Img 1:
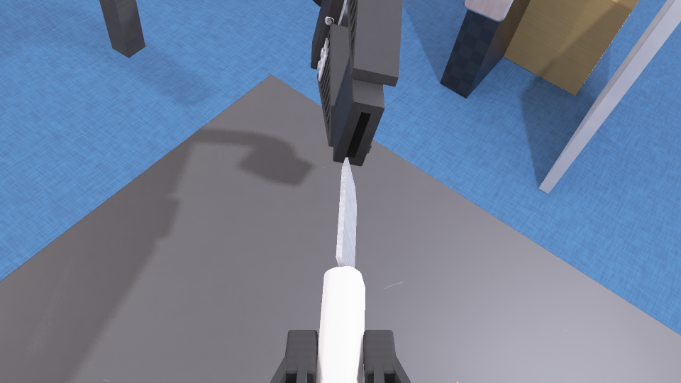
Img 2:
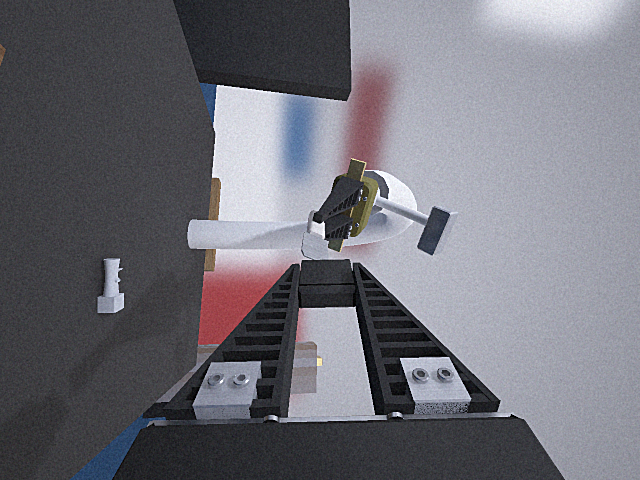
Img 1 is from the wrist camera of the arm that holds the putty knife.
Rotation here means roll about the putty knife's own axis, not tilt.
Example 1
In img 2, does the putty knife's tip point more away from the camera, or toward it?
Toward

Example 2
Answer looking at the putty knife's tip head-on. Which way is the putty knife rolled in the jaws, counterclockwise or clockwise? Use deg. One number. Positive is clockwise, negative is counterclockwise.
11

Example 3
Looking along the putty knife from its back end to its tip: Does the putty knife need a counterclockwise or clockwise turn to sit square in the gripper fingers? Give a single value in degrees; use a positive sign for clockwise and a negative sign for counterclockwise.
11

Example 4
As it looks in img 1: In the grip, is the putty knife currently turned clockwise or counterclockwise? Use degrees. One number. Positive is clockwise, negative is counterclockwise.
-11

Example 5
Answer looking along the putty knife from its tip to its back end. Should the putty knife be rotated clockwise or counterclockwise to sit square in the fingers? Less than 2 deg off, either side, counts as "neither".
Counterclockwise
